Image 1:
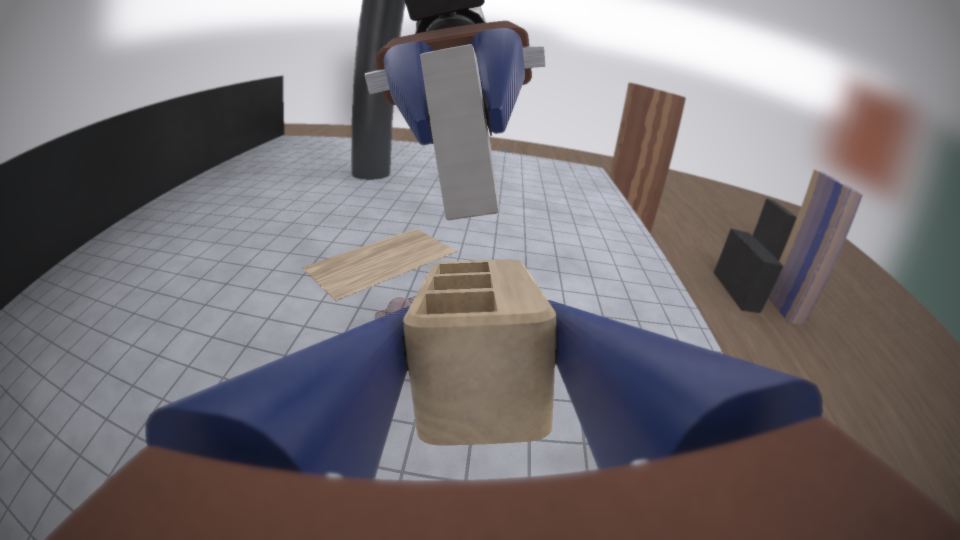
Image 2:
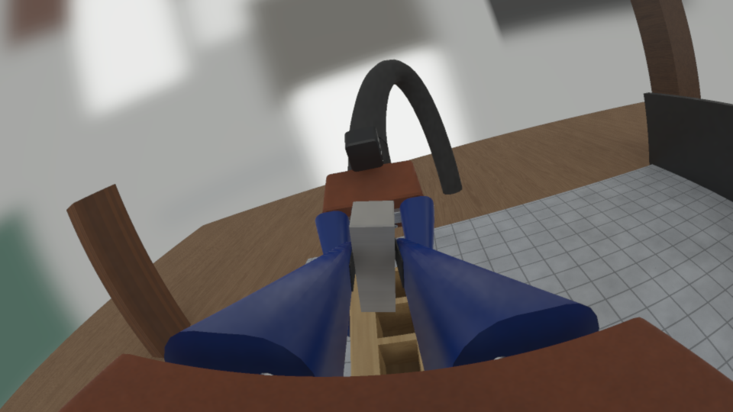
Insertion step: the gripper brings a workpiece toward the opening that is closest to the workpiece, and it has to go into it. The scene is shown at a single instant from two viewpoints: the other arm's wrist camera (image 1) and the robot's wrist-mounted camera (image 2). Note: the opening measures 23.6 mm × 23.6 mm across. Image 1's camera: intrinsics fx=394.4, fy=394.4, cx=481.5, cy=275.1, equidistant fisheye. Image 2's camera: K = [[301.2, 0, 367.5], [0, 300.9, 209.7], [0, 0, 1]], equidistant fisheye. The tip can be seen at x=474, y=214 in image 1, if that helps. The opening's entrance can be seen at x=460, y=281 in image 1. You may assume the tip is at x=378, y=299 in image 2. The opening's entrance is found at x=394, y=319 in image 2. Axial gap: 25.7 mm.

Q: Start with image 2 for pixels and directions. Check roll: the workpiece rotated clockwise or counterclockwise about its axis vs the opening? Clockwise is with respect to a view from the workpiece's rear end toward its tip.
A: clockwise
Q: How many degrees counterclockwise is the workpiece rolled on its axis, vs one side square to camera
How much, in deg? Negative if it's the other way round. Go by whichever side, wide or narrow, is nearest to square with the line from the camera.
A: -5
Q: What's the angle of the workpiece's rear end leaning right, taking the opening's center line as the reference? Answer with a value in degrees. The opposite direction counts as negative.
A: +7
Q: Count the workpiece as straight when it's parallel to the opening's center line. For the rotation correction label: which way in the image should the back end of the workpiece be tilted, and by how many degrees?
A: Left, 7°
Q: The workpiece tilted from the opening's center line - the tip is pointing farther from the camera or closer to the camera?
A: closer
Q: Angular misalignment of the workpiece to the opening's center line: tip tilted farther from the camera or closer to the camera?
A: closer
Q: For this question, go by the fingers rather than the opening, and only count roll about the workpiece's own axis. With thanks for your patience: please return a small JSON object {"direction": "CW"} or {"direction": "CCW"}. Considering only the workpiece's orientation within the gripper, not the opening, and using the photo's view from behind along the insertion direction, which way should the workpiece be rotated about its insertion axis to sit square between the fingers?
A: {"direction": "CCW"}
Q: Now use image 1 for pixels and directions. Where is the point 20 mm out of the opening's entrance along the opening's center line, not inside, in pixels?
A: x=458, y=229
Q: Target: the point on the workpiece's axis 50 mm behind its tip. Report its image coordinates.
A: x=454, y=83
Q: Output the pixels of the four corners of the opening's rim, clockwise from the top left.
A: x=433, y=276, x=490, y=274, x=493, y=287, x=426, y=290
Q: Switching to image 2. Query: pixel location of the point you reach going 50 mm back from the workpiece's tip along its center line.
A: x=373, y=232
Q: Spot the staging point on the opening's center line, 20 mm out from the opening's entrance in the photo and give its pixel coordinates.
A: x=390, y=303
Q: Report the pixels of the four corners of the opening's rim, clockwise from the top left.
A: x=374, y=307, x=410, y=301, x=415, y=332, x=377, y=338
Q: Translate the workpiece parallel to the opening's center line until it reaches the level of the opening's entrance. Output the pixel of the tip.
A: x=384, y=321
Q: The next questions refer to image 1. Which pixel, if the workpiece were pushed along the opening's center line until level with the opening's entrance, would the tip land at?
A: x=477, y=280
